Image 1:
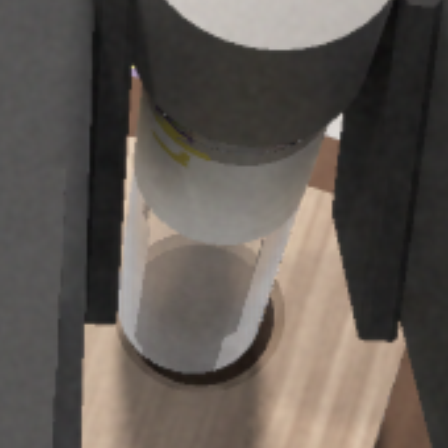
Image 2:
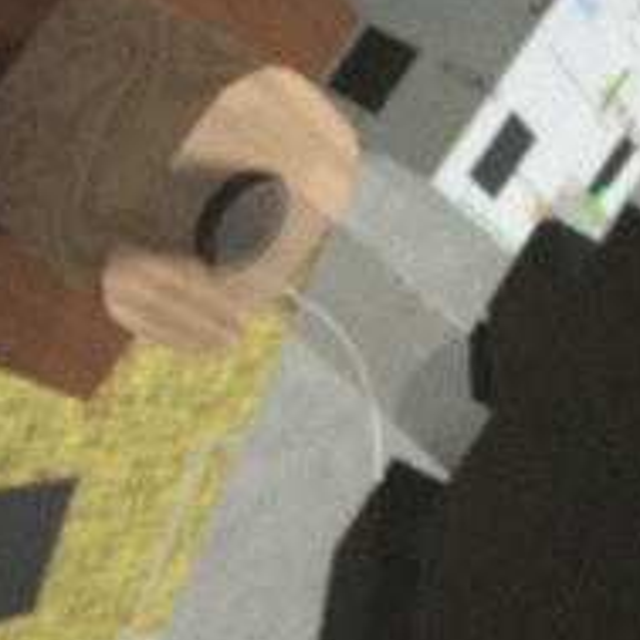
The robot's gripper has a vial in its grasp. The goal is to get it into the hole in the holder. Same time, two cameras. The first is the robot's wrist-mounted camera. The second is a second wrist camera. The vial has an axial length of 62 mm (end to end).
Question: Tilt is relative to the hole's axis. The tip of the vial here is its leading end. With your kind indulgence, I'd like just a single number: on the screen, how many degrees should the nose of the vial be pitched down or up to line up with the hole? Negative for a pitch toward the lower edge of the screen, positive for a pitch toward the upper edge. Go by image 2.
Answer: -4°
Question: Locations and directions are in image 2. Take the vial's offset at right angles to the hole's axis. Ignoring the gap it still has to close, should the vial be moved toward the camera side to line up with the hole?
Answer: No
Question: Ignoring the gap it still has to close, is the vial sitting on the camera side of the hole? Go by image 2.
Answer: Yes
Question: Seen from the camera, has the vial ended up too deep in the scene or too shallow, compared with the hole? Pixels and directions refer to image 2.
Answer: Too shallow
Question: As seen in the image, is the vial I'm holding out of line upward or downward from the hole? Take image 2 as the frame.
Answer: upward
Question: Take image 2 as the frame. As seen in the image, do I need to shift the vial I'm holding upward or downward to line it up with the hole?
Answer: downward
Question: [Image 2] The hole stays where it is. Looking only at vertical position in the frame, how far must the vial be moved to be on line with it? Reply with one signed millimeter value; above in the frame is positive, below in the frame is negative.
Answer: -0.7 mm
